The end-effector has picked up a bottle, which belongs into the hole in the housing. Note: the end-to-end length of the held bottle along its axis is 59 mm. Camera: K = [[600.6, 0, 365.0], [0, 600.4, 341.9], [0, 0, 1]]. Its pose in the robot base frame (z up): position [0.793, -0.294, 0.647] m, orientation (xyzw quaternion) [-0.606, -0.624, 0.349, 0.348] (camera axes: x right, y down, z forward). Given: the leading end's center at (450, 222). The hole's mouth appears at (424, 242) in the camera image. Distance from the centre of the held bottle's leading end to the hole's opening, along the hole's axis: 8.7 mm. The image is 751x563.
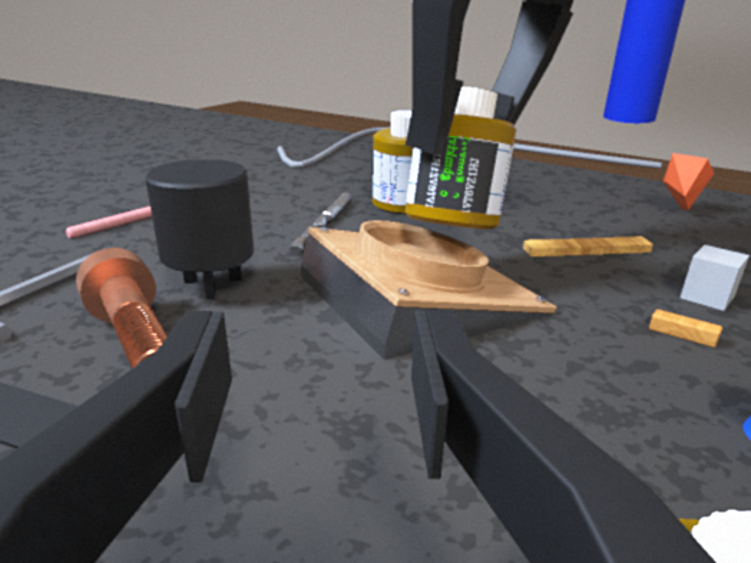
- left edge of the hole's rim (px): (368, 226)
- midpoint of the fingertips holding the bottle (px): (455, 154)
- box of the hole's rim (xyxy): [368, 223, 481, 263]
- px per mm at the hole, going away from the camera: 0.5
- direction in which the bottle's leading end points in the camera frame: [-0.12, 0.95, 0.27]
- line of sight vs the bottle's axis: 86°
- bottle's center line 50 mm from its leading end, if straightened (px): (484, 114)
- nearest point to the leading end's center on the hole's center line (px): (430, 224)
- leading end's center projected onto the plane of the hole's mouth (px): (445, 239)
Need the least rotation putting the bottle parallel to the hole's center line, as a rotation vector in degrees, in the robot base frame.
[-7, 7, -3]
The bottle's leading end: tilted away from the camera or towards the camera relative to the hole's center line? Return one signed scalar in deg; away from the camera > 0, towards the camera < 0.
-7
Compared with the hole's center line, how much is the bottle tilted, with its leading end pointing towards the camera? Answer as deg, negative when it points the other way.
+7
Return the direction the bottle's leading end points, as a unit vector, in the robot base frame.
[0.26, -0.11, -0.96]
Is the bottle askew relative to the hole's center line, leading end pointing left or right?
right
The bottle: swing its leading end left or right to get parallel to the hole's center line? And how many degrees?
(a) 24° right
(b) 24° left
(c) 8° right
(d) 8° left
d
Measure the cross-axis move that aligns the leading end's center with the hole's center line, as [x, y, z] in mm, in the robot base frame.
[15.7, -11.4, 4.7]
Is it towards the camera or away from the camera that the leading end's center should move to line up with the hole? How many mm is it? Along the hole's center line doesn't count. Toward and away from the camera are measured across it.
Can't tell exactly from this view: somewhere between 23 mm towards and 10 mm towards. I'd look again from closer, or from another side.
